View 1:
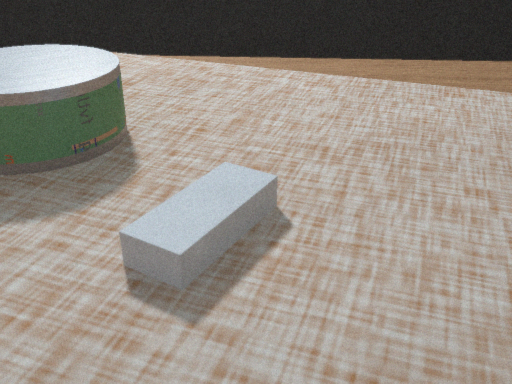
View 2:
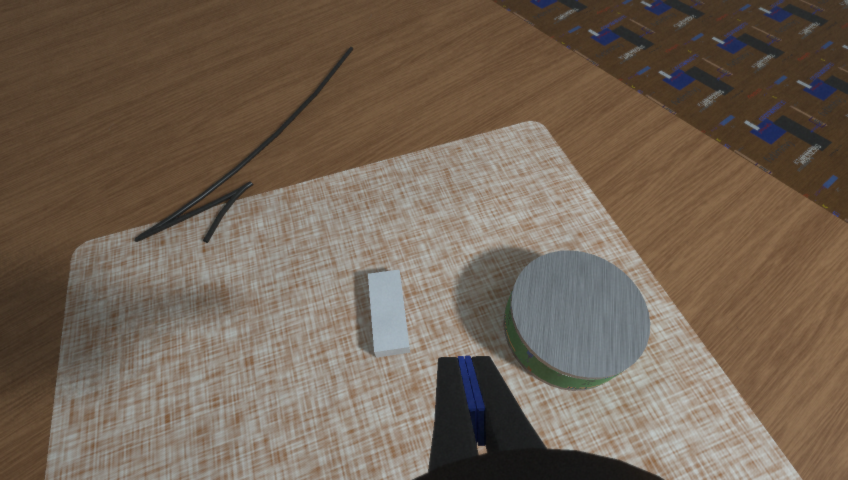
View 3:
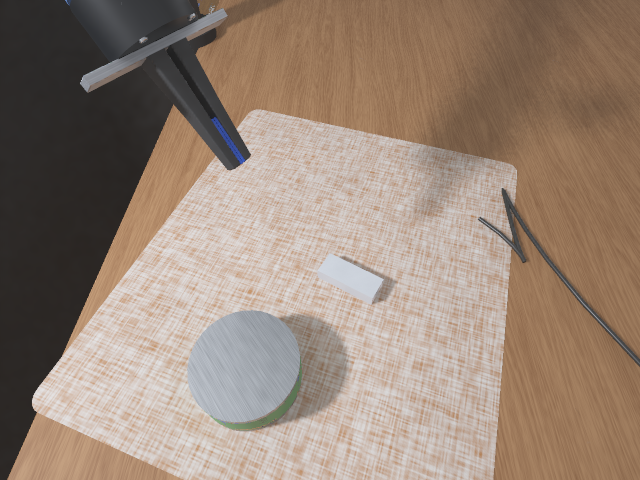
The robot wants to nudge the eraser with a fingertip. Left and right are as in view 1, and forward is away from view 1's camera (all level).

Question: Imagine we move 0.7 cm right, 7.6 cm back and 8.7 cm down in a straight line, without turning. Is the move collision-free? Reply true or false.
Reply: true
